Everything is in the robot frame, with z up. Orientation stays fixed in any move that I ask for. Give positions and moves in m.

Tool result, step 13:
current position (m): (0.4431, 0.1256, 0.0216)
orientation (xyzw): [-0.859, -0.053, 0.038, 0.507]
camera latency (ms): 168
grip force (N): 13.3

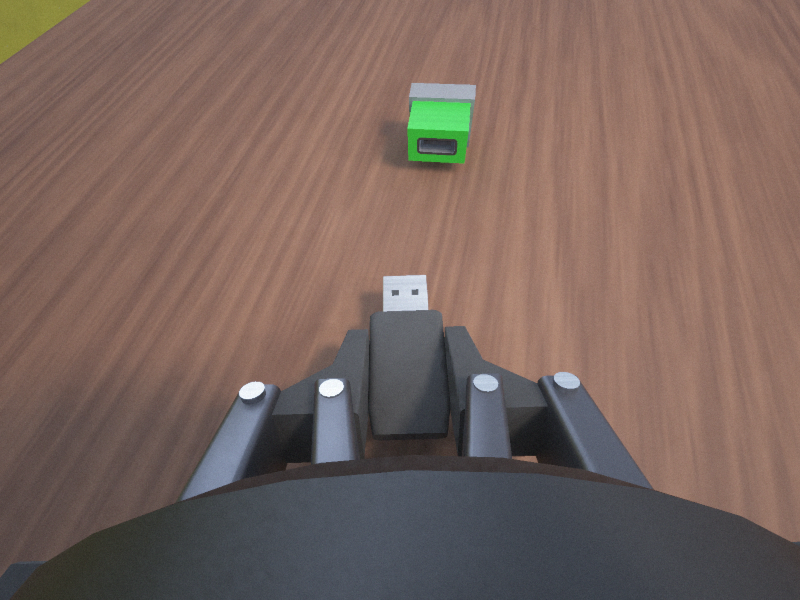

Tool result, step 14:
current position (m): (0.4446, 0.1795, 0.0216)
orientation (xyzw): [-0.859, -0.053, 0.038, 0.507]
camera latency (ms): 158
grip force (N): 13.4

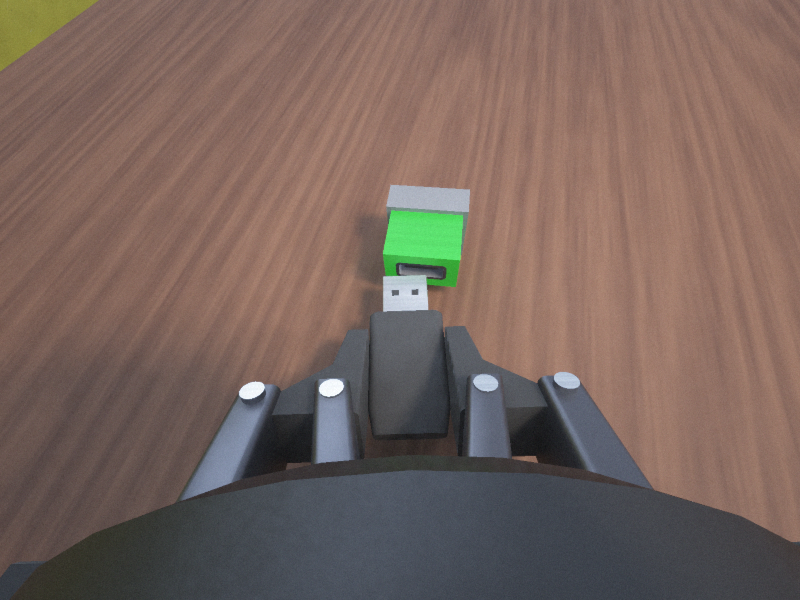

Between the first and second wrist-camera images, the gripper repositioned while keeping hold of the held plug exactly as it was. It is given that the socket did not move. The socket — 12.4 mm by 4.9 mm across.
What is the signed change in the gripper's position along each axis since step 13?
(0.0015, 0.0539, 0.0000)

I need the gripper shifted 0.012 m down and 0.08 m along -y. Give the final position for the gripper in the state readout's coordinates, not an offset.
(0.4446, 0.0995, 0.0096)

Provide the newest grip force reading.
13.4 N
